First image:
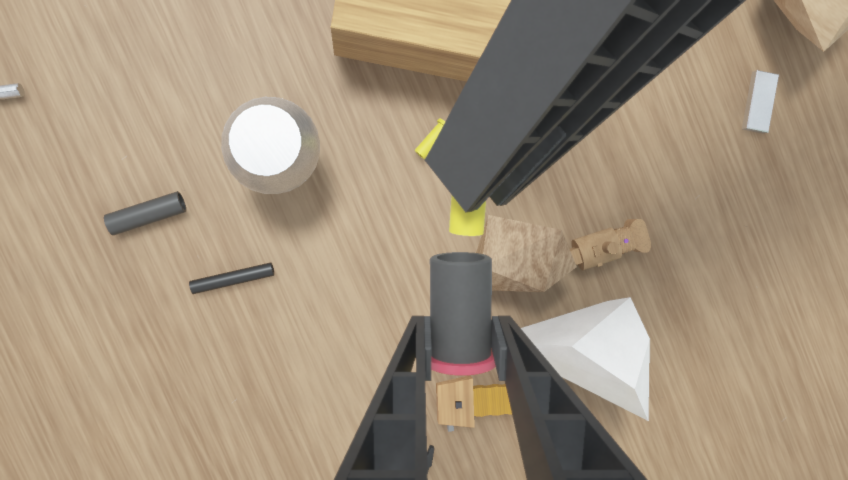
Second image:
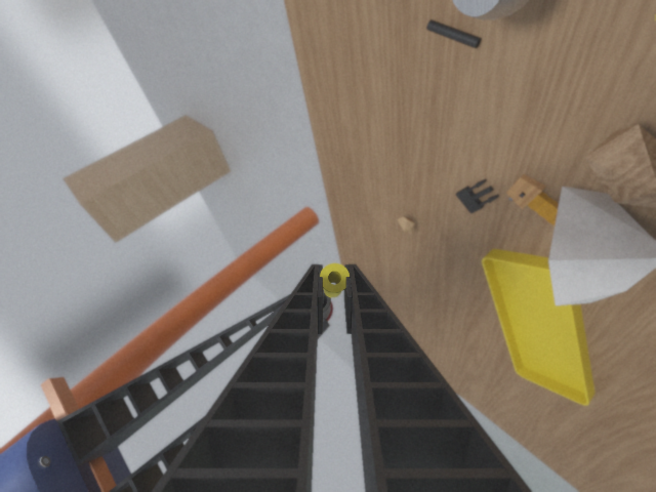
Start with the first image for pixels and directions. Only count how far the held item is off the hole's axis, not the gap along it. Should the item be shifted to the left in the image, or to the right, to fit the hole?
It should be shifted to the left.

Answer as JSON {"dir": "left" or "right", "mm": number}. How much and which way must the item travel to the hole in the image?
{"dir": "left", "mm": 1.3}

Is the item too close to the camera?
No.

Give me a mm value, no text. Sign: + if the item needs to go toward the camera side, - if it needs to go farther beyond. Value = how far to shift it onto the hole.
8.5

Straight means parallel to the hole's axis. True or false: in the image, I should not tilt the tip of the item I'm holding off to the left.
True

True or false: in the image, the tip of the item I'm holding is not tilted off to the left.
False
